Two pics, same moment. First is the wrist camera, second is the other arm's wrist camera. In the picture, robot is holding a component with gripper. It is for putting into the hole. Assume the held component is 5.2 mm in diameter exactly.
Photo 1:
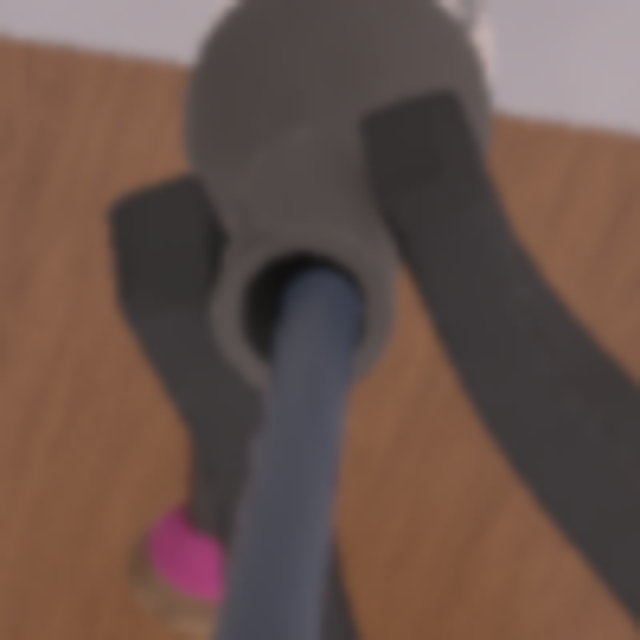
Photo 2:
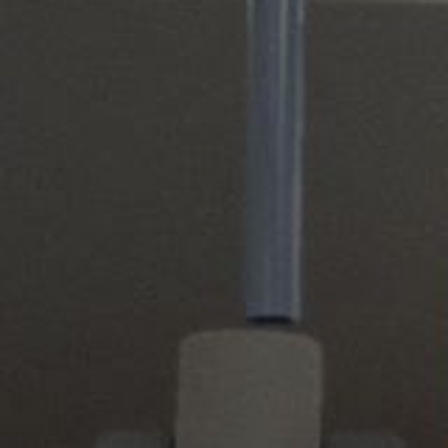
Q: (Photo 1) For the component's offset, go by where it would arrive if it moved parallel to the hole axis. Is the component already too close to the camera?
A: Yes
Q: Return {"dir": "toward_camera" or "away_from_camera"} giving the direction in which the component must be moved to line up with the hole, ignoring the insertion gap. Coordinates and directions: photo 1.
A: {"dir": "away_from_camera"}
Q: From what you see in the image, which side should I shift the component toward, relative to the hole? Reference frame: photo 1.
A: The left
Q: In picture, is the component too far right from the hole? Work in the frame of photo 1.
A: Yes
